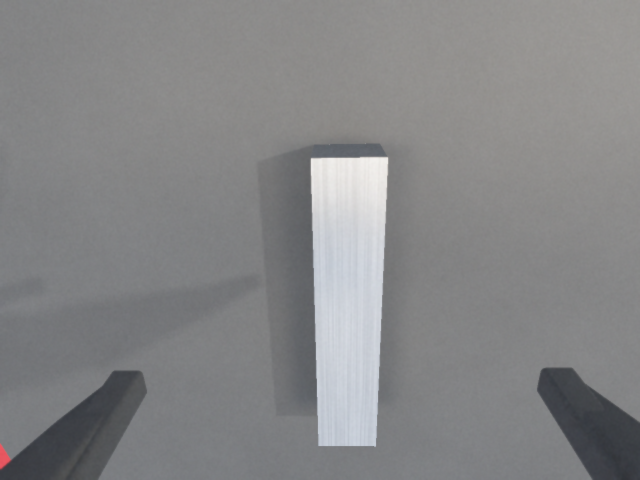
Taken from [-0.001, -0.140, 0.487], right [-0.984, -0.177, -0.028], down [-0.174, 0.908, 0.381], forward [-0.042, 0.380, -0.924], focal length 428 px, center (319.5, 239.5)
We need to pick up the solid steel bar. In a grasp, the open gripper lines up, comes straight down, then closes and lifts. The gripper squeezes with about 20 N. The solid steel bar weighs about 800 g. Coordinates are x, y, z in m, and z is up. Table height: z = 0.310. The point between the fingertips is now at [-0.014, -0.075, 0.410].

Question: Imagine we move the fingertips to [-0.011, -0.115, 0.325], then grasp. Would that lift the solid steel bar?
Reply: No.

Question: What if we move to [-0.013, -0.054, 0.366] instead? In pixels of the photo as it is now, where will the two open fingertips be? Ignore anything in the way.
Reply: [191, 340] and [453, 338]

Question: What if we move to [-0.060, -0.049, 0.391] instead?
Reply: [323, 431] and [628, 430]
